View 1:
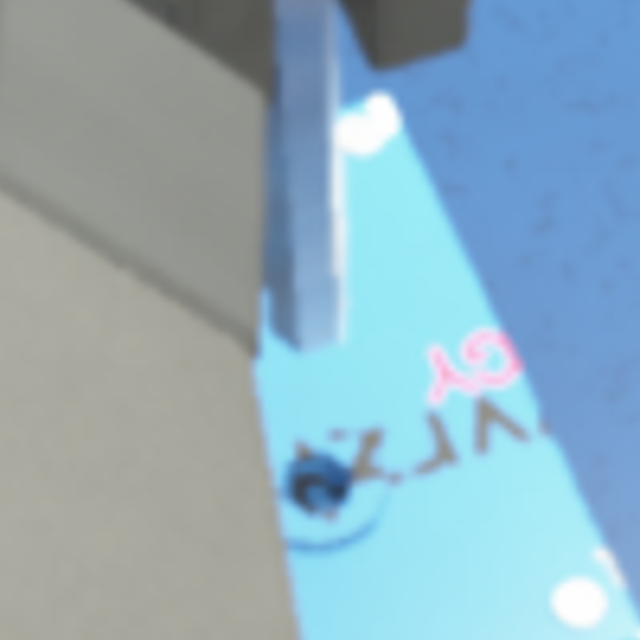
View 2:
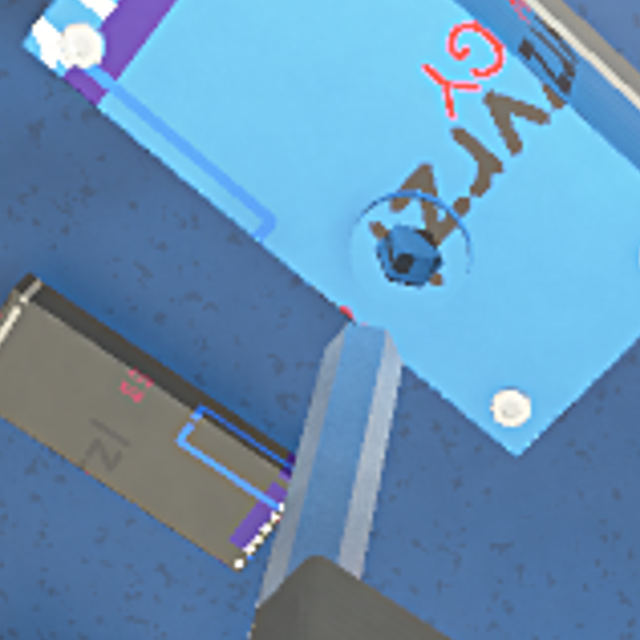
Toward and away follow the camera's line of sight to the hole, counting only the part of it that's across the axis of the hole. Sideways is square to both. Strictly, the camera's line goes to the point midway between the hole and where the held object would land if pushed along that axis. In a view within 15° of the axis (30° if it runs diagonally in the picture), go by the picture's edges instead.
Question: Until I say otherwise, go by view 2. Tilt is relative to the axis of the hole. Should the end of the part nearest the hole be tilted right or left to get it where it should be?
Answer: right
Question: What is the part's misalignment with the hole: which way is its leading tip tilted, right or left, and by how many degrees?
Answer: Left, 6 degrees
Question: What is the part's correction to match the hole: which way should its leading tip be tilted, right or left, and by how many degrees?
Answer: Right, 6 degrees
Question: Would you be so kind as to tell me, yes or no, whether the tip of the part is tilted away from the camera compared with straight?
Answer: No
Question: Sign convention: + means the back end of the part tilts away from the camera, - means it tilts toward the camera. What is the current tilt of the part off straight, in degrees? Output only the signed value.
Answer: +4
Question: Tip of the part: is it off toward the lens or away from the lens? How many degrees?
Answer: Toward the lens, 4°
